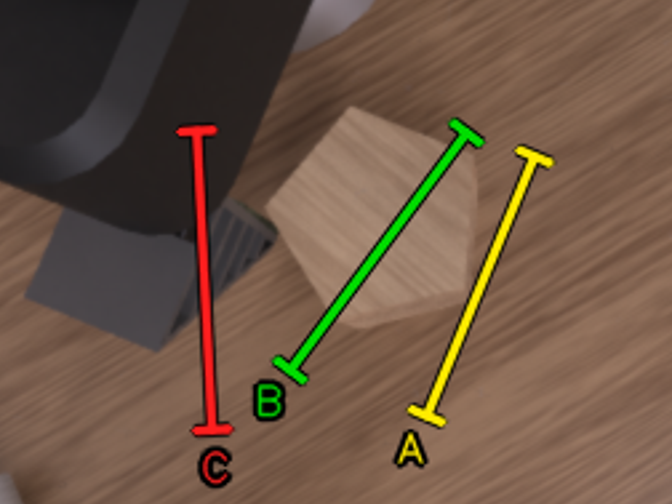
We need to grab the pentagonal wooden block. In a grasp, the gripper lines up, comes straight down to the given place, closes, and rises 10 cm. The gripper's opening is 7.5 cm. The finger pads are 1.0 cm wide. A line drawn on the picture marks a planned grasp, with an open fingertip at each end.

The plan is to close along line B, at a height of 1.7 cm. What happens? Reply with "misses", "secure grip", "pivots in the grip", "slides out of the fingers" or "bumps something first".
secure grip
